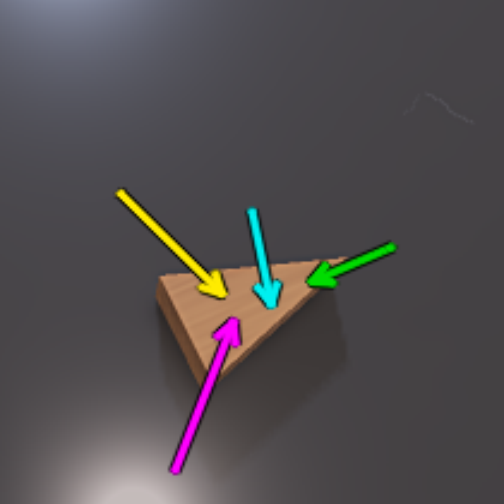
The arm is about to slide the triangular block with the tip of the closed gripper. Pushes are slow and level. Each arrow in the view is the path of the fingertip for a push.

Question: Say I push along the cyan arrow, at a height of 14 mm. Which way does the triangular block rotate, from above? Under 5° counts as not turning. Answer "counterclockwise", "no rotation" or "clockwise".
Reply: clockwise
